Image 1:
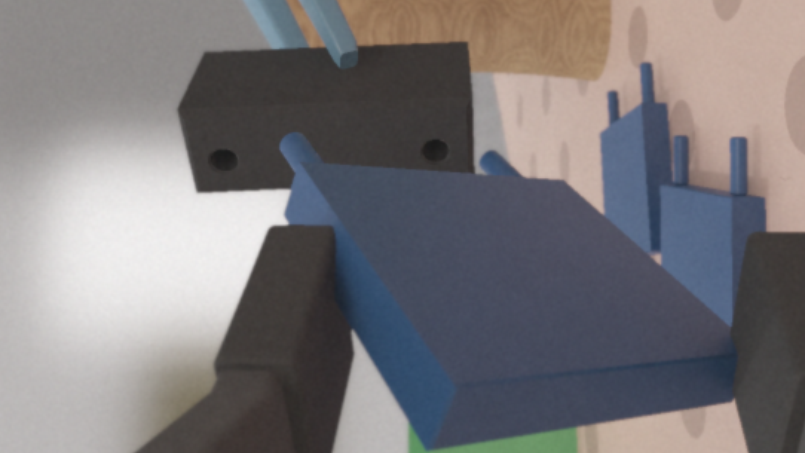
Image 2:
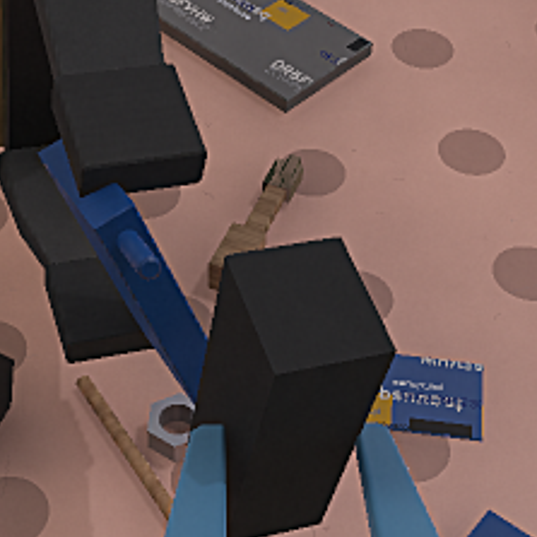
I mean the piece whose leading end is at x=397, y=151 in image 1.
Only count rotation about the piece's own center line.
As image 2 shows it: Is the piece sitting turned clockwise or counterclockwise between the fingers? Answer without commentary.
Counterclockwise
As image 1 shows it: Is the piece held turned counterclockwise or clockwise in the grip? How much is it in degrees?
24° clockwise
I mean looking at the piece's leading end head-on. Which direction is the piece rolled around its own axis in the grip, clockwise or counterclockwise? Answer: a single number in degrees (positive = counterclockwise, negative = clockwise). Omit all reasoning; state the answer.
+24
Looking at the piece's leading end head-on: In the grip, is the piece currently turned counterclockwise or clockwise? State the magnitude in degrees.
24° counterclockwise
